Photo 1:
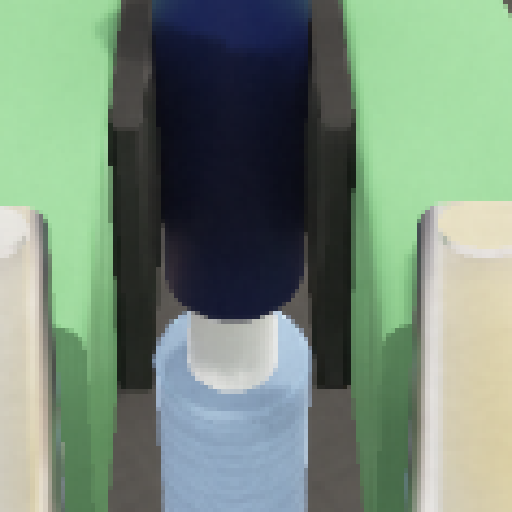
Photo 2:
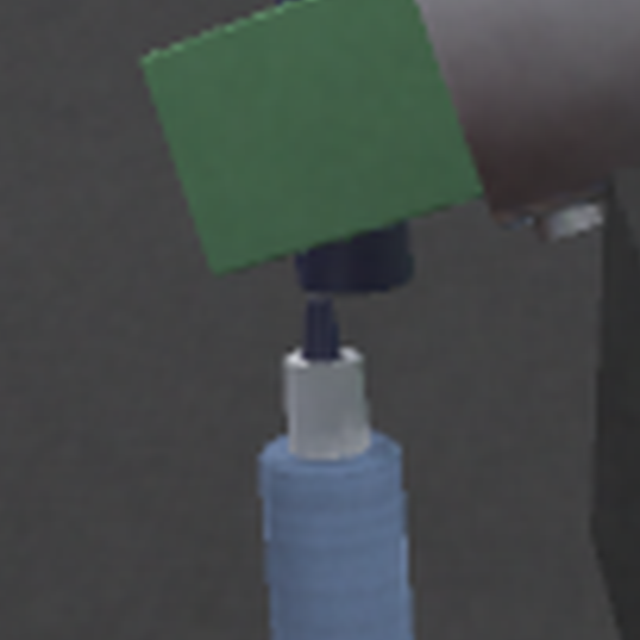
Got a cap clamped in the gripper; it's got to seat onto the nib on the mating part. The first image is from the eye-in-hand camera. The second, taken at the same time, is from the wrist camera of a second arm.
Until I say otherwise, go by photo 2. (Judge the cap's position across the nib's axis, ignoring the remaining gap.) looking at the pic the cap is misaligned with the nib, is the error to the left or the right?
to the right

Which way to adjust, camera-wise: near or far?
Far.

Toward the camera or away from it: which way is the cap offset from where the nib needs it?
Toward
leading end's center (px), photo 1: x=234, y=270
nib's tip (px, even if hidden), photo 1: x=231, y=245
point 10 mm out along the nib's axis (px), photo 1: x=230, y=149
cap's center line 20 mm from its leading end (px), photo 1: x=231, y=62
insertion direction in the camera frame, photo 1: [-0.01, 0.81, 0.58]
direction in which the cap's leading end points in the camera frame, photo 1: [0.00, 0.82, 0.58]
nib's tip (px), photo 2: x=318, y=297
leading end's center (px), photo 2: x=355, y=281
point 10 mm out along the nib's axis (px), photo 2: x=310, y=180
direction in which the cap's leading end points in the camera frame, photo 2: [0.08, 0.99, 0.09]
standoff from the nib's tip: 0.0016 m
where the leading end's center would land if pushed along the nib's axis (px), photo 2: x=357, y=301
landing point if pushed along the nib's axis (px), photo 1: x=234, y=285

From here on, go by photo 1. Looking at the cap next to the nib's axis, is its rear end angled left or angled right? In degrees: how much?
0°
